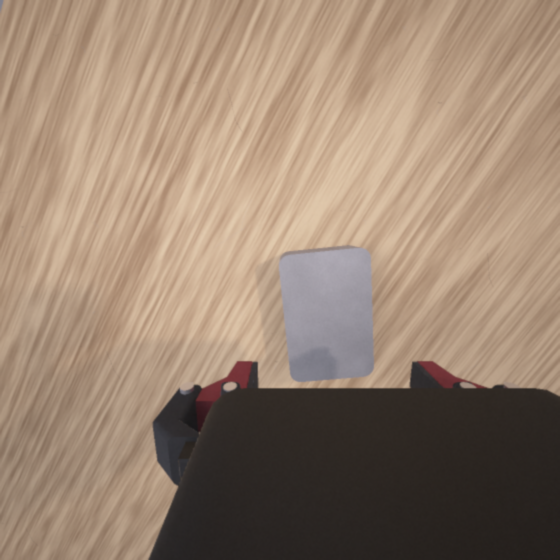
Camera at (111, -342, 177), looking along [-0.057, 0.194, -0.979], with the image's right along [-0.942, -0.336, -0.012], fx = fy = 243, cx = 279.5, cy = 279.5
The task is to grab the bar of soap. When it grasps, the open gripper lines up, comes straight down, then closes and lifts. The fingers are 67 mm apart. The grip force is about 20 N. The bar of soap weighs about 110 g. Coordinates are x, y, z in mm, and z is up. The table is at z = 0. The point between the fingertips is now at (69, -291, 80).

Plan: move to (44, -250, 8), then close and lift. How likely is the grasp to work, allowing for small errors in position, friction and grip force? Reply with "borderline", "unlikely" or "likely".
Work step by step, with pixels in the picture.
Open fingertips: (281, 374) and (368, 374)
Their height above the table: 8 mm
Way in: clear.
The fingers overlap it by 18 mm from their tips.
They only catch its edge, so the first finger pushes it aside.
Answer: unlikely

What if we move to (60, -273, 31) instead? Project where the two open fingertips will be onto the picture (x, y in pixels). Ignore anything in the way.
(269, 357) and (371, 357)

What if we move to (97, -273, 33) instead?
(215, 340) and (320, 340)

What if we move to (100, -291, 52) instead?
(210, 327) and (332, 326)

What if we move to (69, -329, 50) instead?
(286, 281) and (411, 280)
